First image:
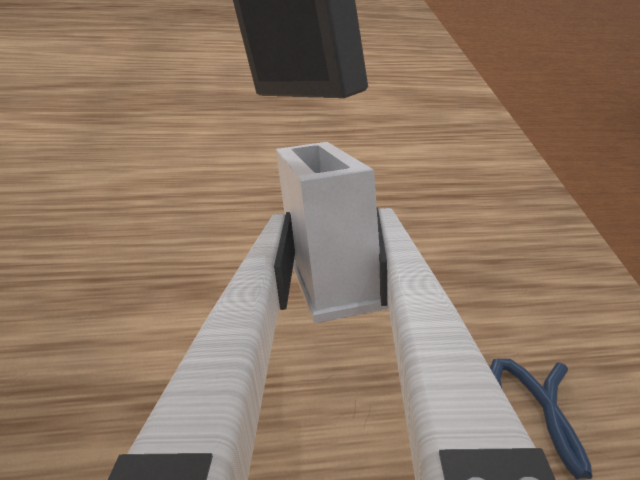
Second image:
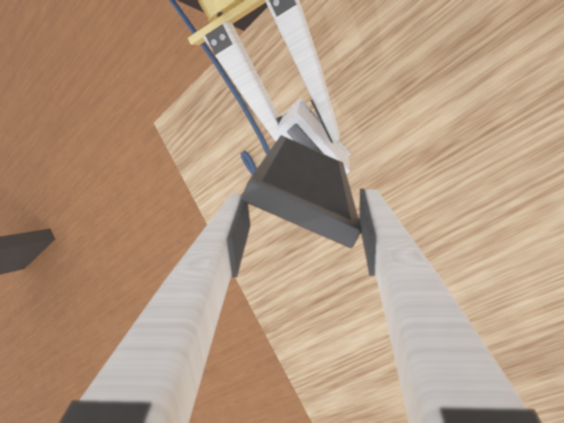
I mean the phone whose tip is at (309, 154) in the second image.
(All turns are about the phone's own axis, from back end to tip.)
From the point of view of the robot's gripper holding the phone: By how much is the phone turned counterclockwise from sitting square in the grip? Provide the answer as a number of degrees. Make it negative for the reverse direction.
-26.3
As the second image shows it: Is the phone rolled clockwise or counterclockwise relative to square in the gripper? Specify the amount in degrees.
Clockwise, 26.3°
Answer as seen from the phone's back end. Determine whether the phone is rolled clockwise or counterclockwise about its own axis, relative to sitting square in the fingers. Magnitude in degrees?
Clockwise, 26.3°
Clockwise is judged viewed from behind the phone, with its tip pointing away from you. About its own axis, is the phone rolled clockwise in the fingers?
Yes
